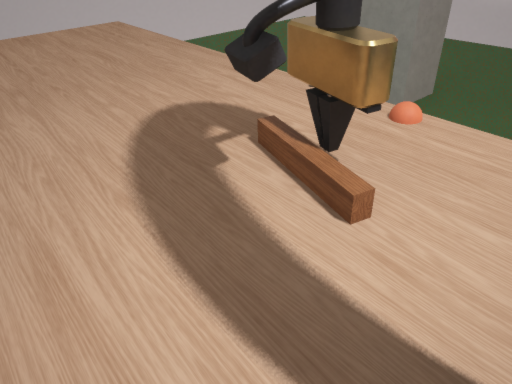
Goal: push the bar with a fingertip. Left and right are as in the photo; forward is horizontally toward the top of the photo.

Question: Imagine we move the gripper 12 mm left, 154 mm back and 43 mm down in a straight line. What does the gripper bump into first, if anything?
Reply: The bar
